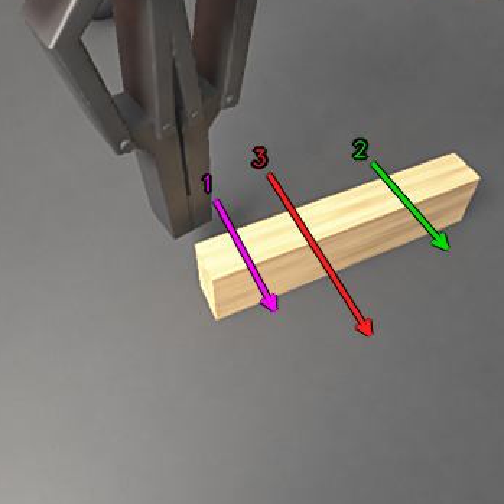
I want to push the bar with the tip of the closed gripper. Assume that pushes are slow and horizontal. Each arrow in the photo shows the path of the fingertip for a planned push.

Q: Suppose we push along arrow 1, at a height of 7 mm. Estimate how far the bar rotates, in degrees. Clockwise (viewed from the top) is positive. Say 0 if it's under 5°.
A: -29

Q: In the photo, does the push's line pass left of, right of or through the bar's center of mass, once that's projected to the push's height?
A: Left of it

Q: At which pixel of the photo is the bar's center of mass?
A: (342, 231)

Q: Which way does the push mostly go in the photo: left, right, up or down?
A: down
